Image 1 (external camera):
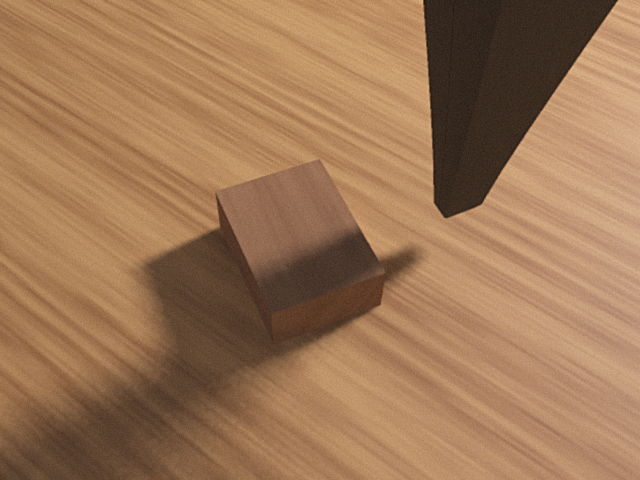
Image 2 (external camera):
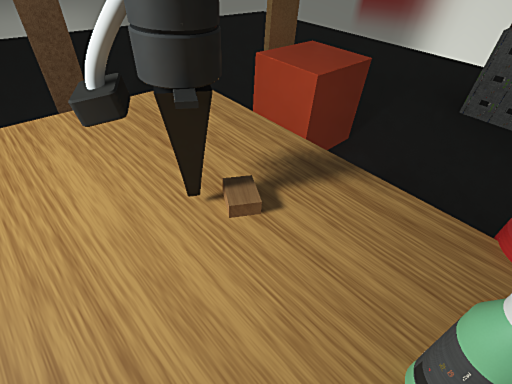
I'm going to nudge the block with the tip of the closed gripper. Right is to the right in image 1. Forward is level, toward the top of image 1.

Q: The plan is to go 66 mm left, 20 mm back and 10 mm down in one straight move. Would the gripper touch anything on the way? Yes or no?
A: Yes
